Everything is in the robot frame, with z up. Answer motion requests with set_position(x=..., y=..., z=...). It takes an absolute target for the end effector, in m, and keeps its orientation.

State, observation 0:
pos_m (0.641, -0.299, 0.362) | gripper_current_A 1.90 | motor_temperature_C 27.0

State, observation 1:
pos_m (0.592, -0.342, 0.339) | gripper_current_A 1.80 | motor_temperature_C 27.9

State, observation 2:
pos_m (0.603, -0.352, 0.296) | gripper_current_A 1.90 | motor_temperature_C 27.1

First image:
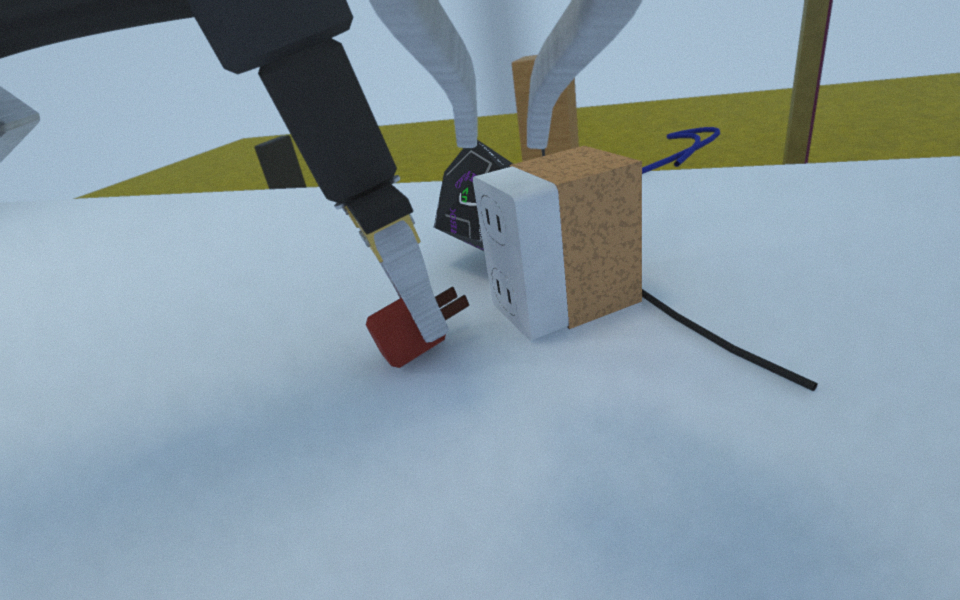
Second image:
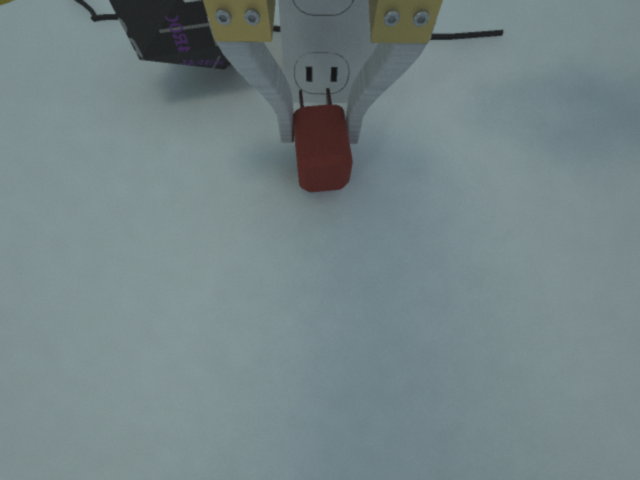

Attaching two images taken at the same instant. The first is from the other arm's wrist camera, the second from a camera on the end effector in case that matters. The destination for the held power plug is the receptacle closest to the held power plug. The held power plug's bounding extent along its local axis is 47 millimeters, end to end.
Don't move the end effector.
set_position(x=0.603, y=-0.352, z=0.296)
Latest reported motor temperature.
27.1 C
